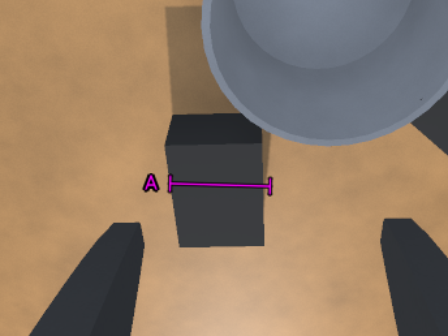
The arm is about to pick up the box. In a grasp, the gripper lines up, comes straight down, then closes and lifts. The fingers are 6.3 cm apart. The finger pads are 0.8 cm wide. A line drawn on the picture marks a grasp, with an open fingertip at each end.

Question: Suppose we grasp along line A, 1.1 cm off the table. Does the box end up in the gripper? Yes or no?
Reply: Yes
